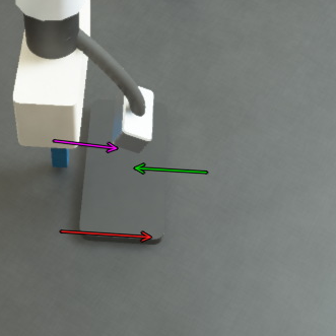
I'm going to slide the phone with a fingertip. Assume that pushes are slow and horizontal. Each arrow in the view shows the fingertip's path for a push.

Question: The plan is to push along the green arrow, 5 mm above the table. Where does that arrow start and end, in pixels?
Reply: From (206, 172) to (135, 168)

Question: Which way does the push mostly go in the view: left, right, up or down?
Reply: left

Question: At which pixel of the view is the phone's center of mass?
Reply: (125, 167)

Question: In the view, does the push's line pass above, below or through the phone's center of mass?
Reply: Through it

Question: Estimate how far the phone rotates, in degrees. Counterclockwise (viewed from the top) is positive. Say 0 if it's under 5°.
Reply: 0
